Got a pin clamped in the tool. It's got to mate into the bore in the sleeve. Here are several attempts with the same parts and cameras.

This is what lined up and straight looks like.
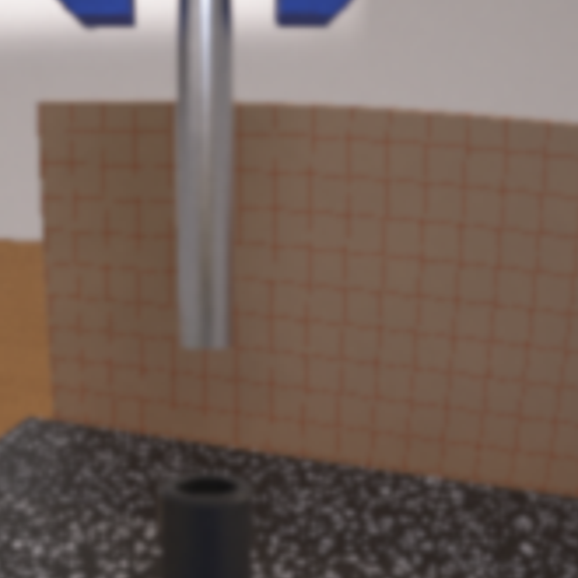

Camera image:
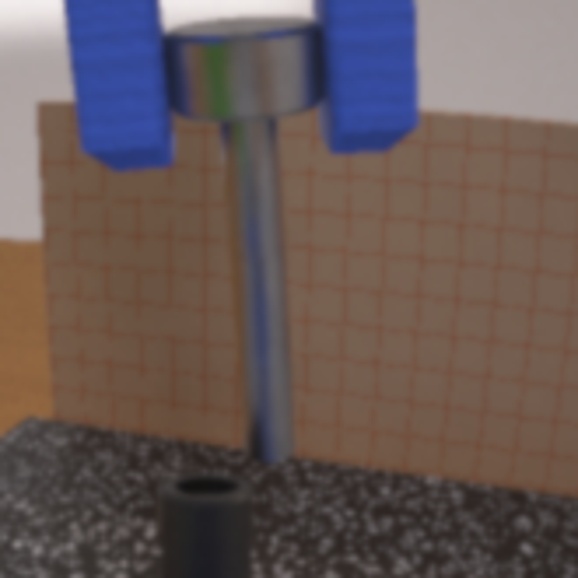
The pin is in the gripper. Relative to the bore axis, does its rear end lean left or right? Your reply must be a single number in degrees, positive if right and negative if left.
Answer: -4.1
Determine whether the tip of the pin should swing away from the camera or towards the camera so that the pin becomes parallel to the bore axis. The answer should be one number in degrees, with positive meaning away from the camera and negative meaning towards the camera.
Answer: -17.1
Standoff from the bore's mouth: 2.2 mm

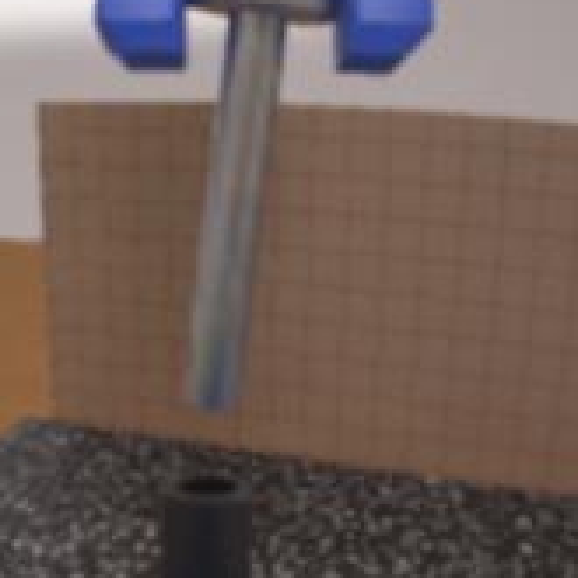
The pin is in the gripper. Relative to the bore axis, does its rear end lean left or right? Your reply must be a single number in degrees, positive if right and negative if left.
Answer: 6.7
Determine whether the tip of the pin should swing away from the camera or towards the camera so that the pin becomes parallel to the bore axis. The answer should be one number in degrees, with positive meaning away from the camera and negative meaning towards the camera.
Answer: -5.3
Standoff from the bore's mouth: 7.8 mm

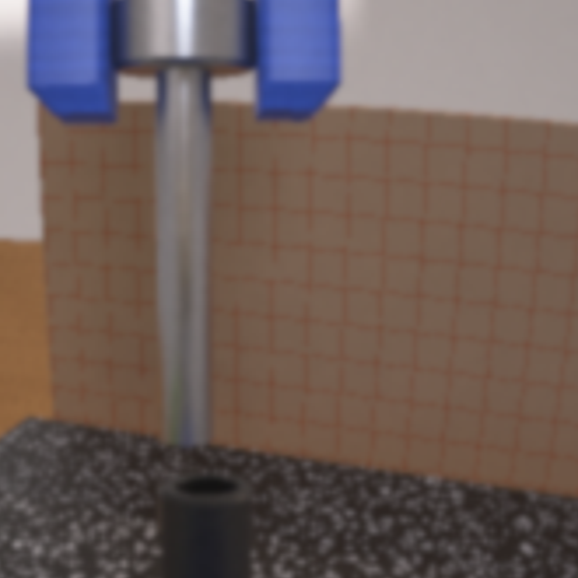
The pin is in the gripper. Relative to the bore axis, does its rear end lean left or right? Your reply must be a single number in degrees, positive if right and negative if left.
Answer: 0.0
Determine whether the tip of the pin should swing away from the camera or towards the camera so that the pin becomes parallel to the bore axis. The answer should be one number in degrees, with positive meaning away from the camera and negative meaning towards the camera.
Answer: 0.0
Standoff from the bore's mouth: 4.0 mm

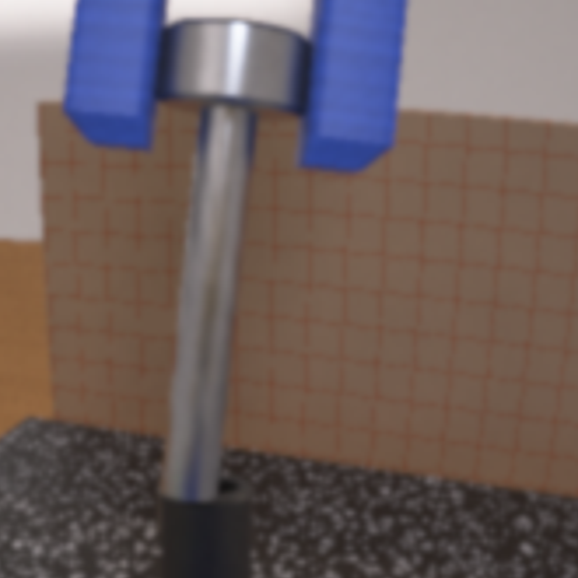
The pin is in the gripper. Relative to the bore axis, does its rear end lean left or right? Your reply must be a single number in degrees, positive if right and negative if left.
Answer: 6.2
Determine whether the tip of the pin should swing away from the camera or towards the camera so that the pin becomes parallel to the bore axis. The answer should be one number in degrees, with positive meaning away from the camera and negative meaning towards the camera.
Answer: 1.2
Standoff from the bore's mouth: 0.8 mm

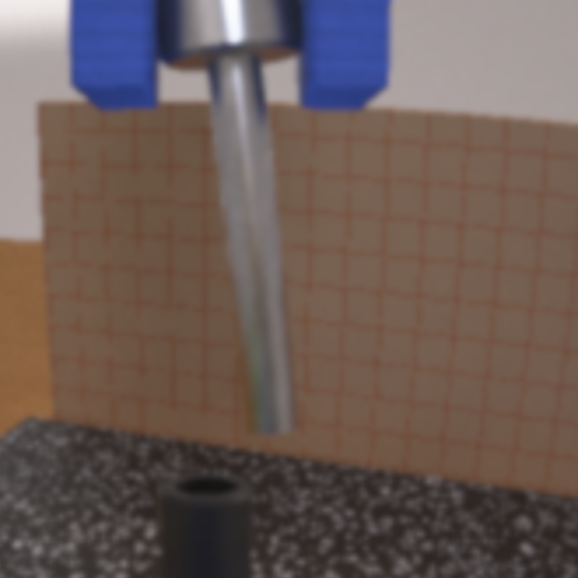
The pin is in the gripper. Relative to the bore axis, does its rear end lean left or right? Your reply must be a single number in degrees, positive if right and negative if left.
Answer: -6.1
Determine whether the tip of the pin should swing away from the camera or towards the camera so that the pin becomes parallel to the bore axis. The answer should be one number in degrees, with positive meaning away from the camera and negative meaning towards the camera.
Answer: 0.7
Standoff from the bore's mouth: 5.1 mm

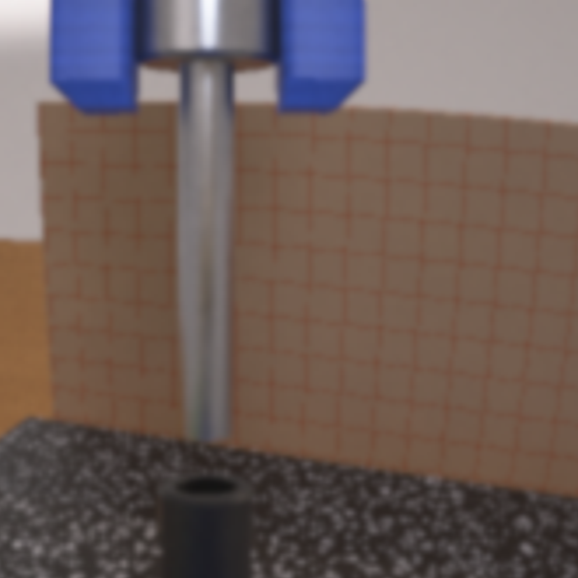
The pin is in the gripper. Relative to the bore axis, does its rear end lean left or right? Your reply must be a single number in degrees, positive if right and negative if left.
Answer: 0.3
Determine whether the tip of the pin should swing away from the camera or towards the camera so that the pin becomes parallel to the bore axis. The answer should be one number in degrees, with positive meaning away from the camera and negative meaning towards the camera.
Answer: 0.3
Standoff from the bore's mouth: 4.5 mm

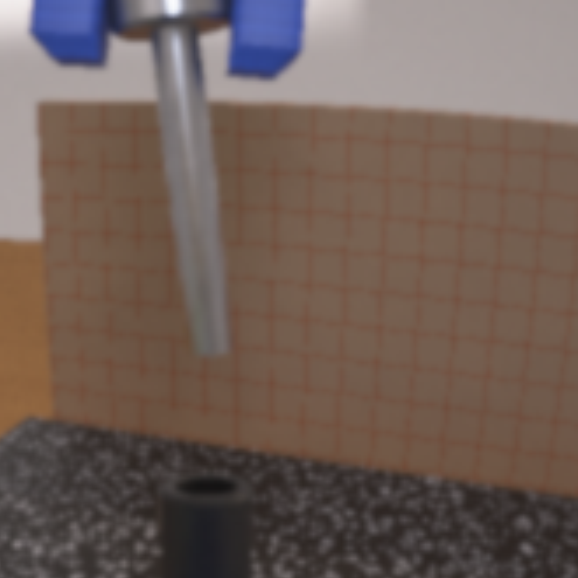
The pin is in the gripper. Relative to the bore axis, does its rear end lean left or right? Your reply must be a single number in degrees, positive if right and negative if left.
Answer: -6.3
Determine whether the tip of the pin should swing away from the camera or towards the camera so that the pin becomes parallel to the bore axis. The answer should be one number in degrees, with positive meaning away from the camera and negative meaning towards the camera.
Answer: 0.2
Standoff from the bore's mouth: 9.4 mm
